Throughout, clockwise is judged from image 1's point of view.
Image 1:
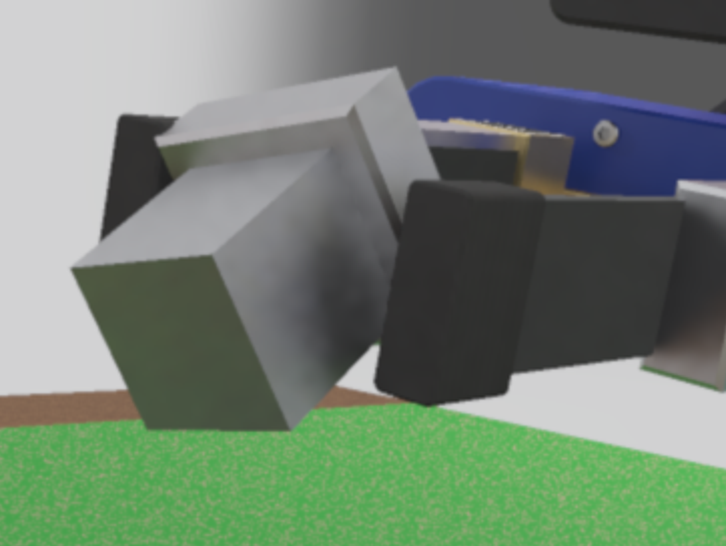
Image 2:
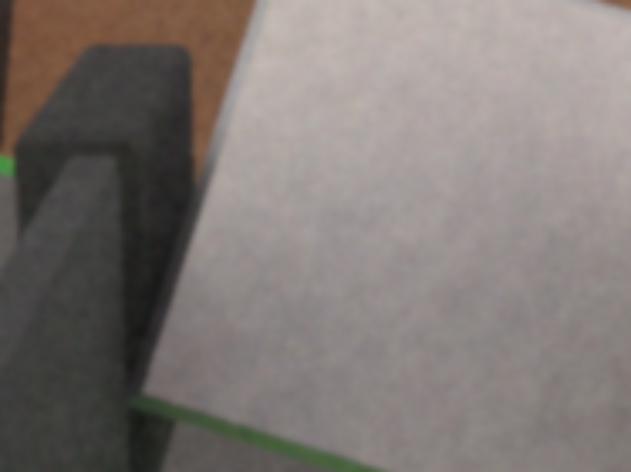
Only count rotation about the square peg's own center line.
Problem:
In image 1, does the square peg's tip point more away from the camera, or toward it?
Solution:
toward
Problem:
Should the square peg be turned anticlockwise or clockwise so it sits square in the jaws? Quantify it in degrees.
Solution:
16° clockwise
